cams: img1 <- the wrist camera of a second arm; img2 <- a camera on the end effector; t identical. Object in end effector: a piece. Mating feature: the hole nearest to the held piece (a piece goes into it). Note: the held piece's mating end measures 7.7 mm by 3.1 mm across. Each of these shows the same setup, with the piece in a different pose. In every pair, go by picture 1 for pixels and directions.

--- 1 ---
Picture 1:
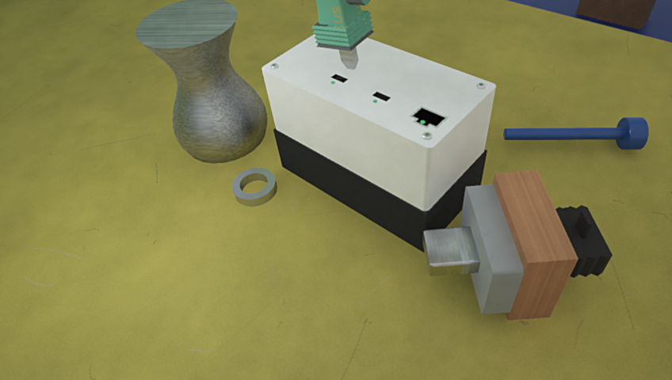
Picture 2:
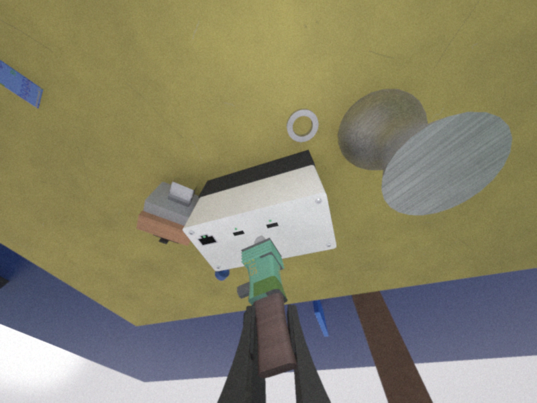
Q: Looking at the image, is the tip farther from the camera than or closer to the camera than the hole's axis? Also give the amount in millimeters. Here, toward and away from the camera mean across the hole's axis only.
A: closer, 6.3 mm

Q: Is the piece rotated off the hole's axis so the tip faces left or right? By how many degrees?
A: right, 7°

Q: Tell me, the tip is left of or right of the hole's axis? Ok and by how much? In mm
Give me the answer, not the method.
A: right, 6.1 mm

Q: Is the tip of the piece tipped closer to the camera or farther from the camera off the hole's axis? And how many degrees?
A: closer, 6°

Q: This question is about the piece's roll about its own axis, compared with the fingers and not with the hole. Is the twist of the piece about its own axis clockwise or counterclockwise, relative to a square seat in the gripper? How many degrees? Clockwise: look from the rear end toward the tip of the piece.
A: counterclockwise, 23°
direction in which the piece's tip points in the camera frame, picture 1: [0.21, 0.74, 0.64]

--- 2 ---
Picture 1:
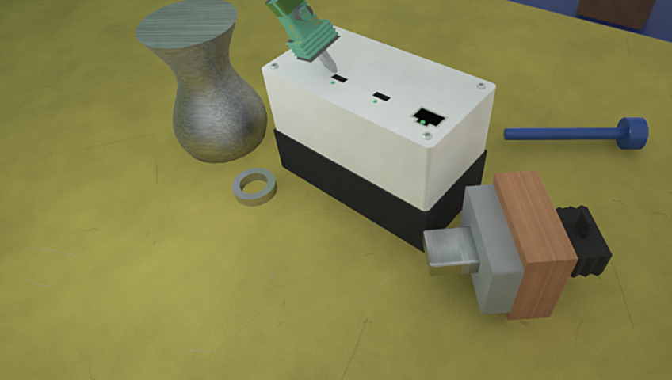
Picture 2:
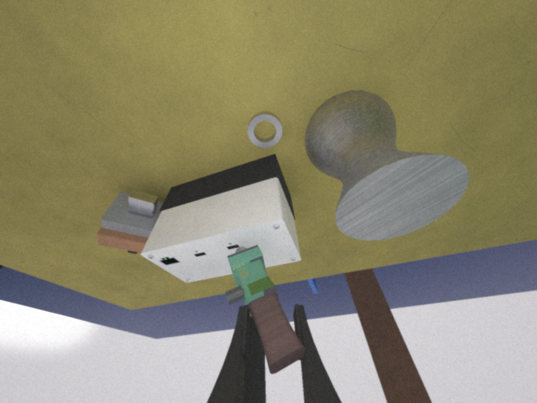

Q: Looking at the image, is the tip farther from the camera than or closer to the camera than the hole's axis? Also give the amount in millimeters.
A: farther, 4.2 mm

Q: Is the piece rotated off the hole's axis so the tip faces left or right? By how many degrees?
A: right, 27°

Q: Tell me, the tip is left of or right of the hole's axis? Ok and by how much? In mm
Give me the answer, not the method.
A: left, 1.8 mm

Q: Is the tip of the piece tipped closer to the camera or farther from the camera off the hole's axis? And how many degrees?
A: closer, 10°

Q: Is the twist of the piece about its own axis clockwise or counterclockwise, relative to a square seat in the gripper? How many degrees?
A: counterclockwise, 7°
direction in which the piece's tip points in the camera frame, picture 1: [0.54, 0.66, 0.52]

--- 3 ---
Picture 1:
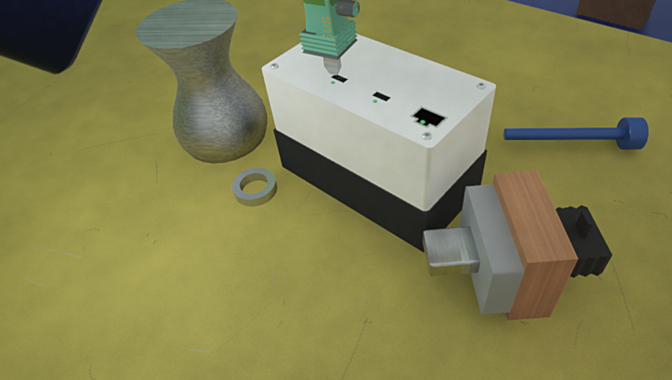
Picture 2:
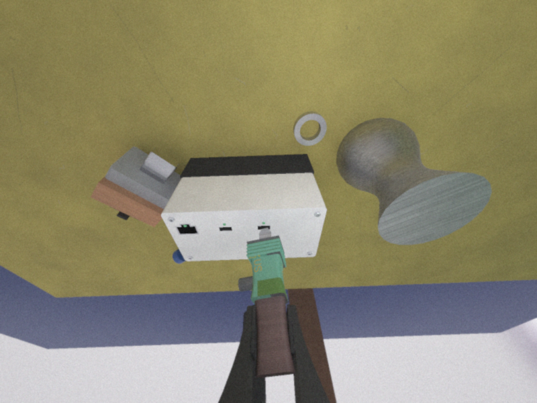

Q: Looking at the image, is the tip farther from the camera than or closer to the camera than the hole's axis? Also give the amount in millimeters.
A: closer, 1.3 mm

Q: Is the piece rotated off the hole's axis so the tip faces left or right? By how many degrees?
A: right, 1°

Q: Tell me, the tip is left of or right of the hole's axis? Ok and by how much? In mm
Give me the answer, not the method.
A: left, 2.4 mm

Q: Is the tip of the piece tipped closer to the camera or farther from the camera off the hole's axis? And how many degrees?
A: closer, 2°

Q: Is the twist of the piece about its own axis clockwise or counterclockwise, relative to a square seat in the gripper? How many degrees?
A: counterclockwise, 12°
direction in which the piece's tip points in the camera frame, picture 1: [0.11, 0.71, 0.70]

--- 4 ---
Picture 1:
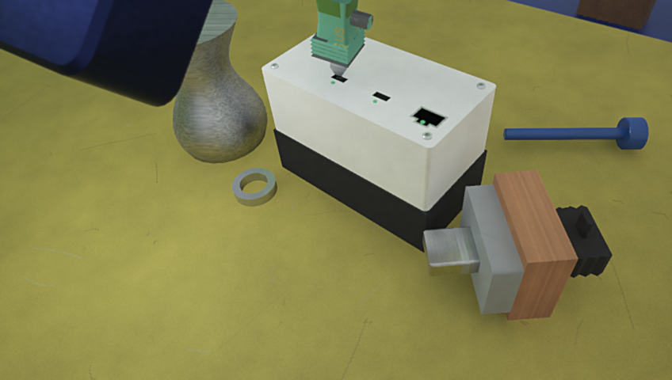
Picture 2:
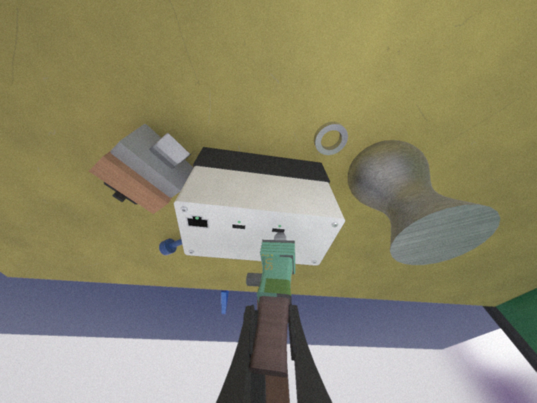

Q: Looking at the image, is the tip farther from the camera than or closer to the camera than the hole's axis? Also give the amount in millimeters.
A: farther, 2.7 mm

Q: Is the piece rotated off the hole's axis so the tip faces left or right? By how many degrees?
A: left, 4°

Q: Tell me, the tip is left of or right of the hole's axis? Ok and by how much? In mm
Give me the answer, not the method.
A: left, 0.1 mm

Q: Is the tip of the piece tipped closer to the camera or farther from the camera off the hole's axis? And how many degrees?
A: farther, 8°

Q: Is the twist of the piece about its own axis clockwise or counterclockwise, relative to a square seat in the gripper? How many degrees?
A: counterclockwise, 4°
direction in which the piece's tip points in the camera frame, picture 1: [0.01, 0.59, 0.81]

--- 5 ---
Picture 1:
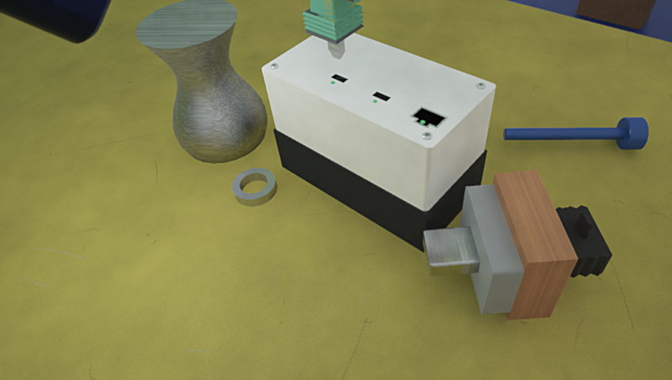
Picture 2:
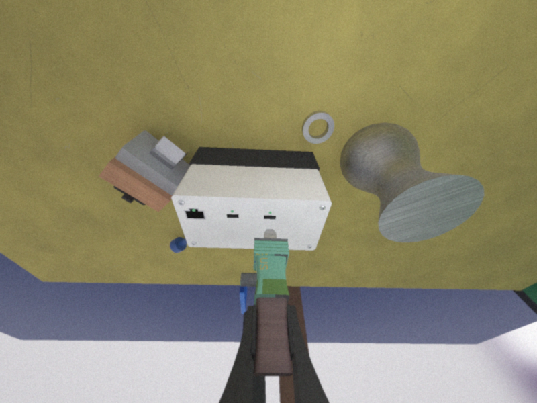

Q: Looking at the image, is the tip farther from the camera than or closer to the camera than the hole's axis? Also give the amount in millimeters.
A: closer, 0.1 mm

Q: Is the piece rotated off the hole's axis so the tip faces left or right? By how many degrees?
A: 0°

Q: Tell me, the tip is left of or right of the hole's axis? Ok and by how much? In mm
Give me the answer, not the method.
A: right, 0.1 mm

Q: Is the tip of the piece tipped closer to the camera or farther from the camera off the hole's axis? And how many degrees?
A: 0°

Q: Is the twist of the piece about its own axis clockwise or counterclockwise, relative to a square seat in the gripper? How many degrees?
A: clockwise, 4°
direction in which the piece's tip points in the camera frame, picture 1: [0.09, 0.68, 0.72]
